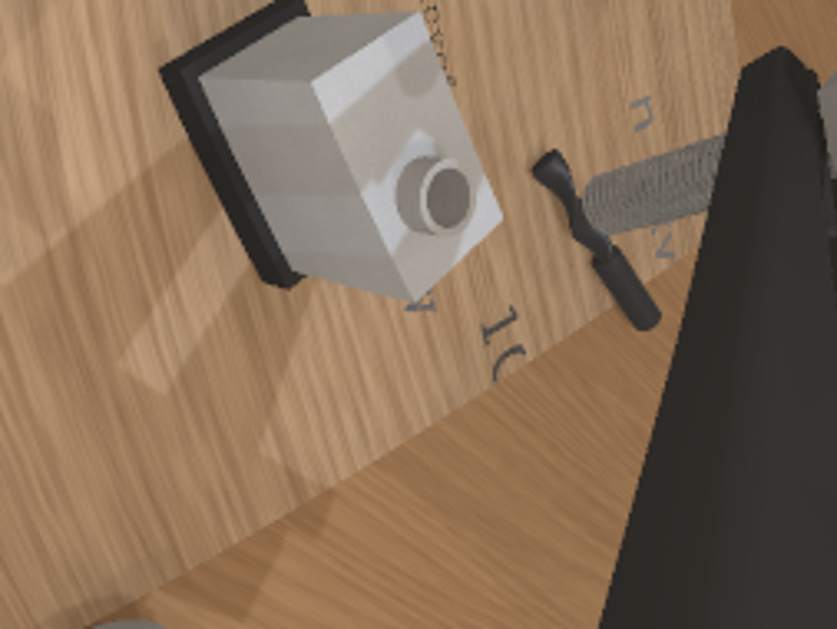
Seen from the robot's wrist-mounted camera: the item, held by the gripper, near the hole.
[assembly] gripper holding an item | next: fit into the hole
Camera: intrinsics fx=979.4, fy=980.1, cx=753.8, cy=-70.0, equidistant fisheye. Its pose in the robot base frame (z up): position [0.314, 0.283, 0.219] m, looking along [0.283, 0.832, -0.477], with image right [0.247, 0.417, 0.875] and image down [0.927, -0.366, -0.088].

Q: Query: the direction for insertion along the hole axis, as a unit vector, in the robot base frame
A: [0.00, 0.00, -1.00]
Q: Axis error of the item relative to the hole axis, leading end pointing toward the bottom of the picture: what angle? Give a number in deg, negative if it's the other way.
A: 12
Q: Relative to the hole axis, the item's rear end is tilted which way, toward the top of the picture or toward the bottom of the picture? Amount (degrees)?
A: up, 12°
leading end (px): (607, 204)
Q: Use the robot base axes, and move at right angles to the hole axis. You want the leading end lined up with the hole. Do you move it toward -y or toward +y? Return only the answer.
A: -y
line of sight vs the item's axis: 37°
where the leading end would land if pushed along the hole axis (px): (454, 188)
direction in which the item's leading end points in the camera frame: [-0.69, 0.37, 0.62]
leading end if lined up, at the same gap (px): (601, 215)
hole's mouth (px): (449, 198)
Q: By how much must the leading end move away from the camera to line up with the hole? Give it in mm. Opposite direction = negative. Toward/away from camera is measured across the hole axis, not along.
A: -1
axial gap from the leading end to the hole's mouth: 41 mm
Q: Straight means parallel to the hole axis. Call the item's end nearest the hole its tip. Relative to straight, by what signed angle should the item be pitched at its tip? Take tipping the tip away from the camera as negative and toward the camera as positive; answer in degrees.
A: +17°
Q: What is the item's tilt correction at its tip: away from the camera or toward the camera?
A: The tip needs 17° toward the camera.
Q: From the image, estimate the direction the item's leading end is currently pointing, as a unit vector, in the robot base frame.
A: [0.34, 0.10, -0.93]
